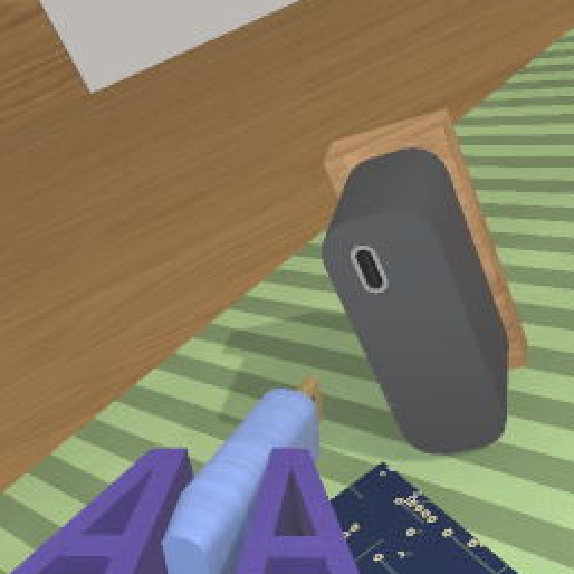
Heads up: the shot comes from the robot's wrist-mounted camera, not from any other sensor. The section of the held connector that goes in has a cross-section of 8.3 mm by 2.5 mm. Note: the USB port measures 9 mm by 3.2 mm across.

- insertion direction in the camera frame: [0.09, -0.56, 0.83]
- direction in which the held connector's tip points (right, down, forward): [0.30, -0.46, 0.84]
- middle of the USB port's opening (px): (369, 269)

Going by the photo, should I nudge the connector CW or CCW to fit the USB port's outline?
Nudge it 18° CCW.

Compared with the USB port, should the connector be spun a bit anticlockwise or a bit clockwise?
anticlockwise

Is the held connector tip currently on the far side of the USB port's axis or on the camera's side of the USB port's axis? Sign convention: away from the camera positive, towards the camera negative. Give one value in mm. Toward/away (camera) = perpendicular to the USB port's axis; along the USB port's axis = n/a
-4.4

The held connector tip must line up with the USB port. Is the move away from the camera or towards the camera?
away

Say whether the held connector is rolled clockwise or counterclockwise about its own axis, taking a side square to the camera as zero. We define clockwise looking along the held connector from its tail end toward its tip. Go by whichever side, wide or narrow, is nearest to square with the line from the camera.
counterclockwise
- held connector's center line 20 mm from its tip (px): (250, 481)
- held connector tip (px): (314, 398)
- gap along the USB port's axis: 45.1 mm

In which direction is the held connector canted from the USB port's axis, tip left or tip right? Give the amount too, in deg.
right, 13°

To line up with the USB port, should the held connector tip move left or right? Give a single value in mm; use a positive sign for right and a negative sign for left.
2.7

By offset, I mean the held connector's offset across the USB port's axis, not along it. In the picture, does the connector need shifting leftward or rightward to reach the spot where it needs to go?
It needs shifting rightward.
